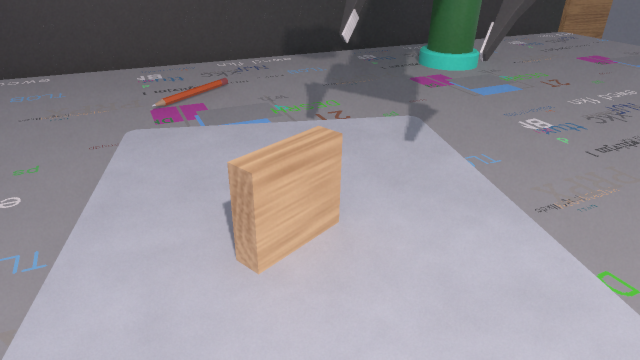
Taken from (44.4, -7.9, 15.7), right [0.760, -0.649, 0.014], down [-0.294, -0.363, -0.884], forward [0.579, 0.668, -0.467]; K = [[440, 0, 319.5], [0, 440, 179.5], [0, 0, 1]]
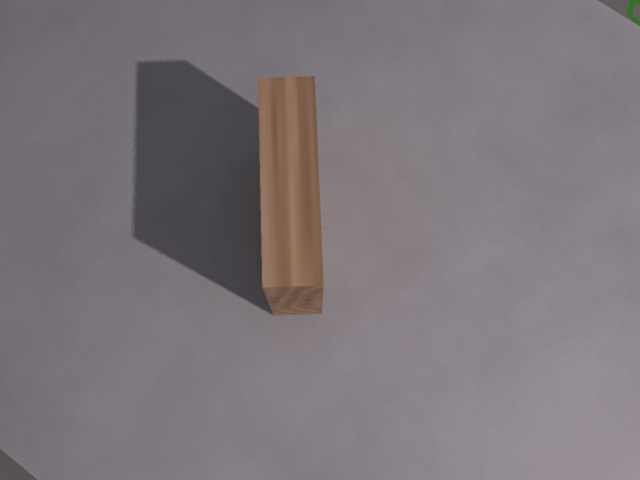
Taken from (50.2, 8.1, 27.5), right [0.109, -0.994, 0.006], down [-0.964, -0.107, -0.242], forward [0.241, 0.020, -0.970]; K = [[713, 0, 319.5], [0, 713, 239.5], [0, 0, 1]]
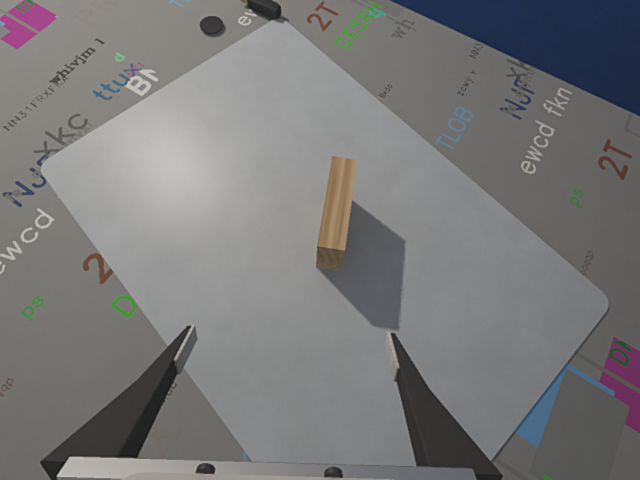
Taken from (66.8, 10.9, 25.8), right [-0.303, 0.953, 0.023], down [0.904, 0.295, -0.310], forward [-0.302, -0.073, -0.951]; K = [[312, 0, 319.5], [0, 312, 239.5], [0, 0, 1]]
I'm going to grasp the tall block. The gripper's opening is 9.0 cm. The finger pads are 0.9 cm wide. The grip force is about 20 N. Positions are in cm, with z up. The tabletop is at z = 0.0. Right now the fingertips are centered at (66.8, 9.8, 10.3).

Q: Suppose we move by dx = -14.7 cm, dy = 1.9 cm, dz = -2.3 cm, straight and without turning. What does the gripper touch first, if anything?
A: Nothing

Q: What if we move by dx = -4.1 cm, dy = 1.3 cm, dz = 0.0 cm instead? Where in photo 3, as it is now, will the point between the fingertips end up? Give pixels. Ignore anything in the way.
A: (342, 262)

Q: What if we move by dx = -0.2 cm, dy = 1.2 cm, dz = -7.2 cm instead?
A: (315, 339)

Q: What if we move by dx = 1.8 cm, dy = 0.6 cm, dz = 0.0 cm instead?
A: (290, 377)

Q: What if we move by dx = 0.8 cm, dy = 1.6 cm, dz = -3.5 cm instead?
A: (316, 359)
